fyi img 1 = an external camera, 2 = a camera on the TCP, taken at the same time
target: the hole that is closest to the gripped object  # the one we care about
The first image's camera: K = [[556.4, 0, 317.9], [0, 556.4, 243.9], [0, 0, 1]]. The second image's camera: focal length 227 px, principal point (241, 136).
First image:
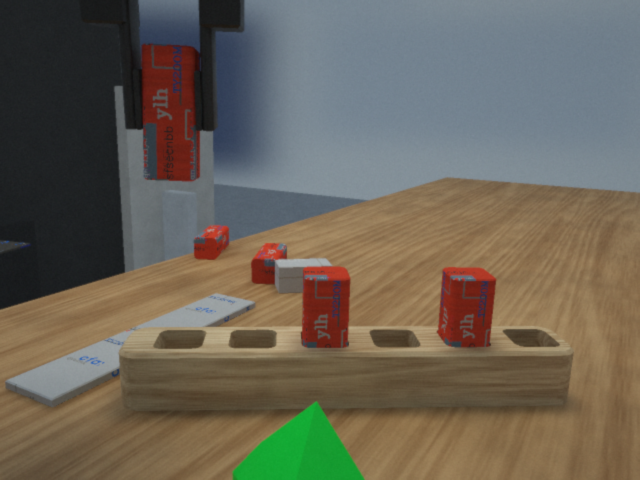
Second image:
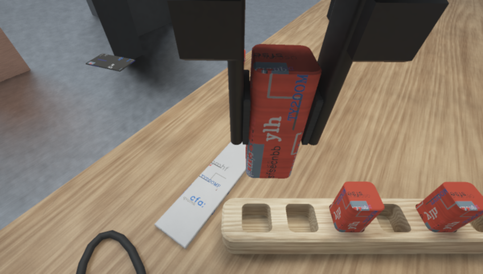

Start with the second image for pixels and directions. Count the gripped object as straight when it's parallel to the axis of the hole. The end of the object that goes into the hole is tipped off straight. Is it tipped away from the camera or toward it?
toward
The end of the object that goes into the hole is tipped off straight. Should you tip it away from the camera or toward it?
away
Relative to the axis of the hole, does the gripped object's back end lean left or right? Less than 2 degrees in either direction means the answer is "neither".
neither
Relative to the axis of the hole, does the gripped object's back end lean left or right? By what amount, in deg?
right, 1 degree
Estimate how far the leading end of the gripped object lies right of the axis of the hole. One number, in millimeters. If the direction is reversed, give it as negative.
1.5
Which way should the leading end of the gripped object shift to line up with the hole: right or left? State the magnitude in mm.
left, 1.5 mm
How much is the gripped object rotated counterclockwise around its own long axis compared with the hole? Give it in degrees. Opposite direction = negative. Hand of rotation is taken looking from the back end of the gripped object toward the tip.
0
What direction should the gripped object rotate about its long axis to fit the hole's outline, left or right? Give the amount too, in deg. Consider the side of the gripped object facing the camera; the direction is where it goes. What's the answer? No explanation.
0 degrees
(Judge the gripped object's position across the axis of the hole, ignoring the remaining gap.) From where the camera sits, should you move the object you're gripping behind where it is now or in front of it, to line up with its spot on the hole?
Behind
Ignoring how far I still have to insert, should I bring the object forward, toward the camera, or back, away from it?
I should bring it back.
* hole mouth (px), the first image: (180, 339)
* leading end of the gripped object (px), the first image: (172, 178)
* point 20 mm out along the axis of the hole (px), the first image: (179, 296)
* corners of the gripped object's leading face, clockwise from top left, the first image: (143, 179), (154, 175), (199, 177), (192, 181)
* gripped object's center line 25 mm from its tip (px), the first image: (172, 115)
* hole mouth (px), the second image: (256, 217)
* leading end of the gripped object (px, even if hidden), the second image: (266, 161)
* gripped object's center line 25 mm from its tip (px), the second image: (274, 120)
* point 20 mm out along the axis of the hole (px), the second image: (258, 203)
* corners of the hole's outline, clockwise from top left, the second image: (241, 203), (269, 203), (272, 232), (241, 232)
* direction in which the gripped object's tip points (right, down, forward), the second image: [-0.03, 0.72, 0.69]
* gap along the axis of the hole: 72.6 mm
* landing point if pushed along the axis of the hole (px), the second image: (257, 226)
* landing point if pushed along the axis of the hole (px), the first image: (178, 344)
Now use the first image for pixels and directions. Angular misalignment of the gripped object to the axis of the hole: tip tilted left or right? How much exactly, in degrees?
left, 2 degrees
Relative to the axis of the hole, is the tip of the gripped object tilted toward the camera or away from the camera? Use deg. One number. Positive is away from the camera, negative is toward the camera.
-2
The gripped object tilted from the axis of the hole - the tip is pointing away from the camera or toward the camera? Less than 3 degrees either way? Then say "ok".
ok
